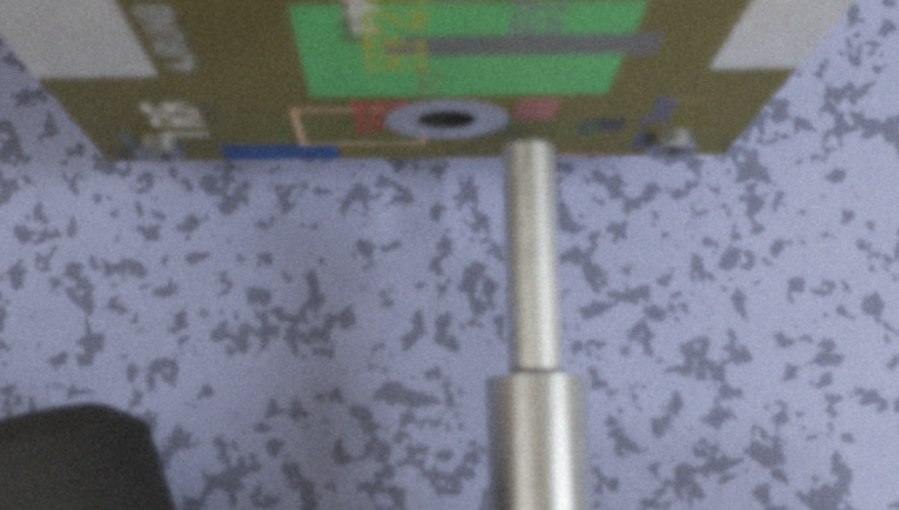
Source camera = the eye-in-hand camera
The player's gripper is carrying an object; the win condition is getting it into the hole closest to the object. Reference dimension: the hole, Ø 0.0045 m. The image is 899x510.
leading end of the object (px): [528, 141]
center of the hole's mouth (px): [446, 119]
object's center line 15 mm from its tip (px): [534, 337]
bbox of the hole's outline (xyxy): [417, 110, 475, 128]
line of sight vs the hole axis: 72°
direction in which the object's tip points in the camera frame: [0.00, -0.97, 0.26]
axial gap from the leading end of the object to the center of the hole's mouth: 1.6 mm
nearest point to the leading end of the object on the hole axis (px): [446, 139]
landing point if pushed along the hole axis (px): [527, 121]
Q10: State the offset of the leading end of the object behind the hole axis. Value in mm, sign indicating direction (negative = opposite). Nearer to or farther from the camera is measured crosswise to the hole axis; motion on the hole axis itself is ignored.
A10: 1.3
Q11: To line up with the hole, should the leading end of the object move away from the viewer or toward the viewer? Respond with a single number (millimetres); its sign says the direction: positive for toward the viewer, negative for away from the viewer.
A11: 1.3
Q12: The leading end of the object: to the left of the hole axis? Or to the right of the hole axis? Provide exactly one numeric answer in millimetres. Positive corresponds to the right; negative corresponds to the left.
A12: 6.2
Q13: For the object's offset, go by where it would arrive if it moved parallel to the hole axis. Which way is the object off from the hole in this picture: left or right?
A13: right
